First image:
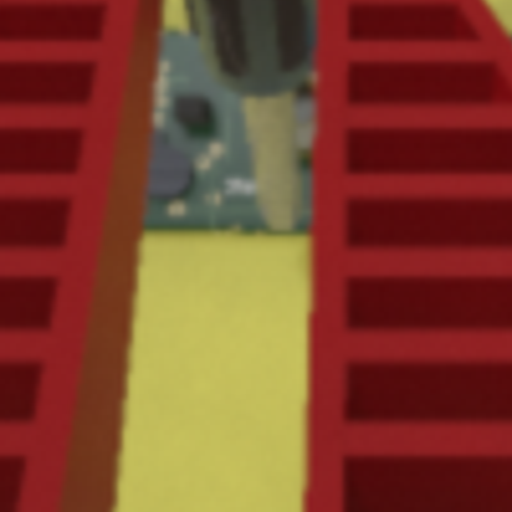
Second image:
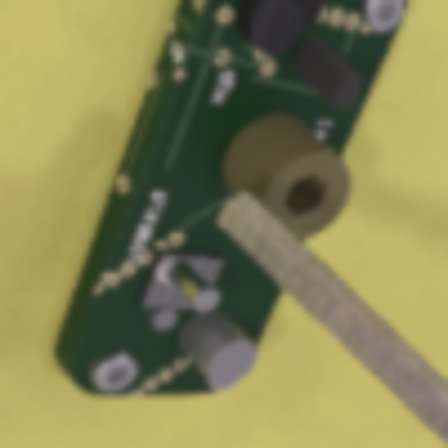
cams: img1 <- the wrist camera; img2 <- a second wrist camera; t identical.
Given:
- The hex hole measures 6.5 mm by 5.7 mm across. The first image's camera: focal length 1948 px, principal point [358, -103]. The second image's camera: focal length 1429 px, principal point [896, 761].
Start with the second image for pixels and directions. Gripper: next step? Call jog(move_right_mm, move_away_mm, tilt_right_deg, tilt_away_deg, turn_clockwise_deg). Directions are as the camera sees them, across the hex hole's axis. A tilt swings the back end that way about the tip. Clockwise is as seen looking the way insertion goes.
jog(7.3, 13.8, -1, -10, 2)
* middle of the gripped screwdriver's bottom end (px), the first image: [282, 212]
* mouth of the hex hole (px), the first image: [296, 101]
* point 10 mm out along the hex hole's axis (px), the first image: [288, 87]
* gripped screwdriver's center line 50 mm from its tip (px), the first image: [266, 78]
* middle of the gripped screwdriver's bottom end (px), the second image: [235, 209]
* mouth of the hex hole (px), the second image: [308, 197]
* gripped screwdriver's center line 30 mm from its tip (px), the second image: [420, 387]
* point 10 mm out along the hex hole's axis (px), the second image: [357, 248]
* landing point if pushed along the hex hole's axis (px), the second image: [205, 178]
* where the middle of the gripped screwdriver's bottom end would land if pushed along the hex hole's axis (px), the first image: [287, 217]
